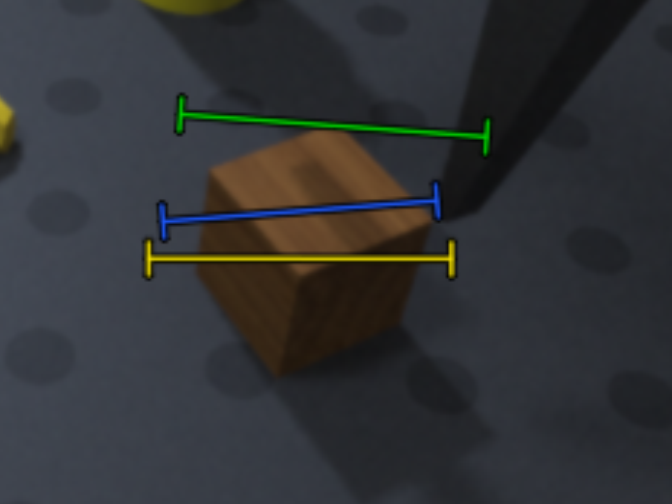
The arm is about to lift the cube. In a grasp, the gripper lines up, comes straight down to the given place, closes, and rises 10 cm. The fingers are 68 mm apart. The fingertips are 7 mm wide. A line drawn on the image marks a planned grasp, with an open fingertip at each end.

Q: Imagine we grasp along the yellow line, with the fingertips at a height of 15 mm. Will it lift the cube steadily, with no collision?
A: Yes
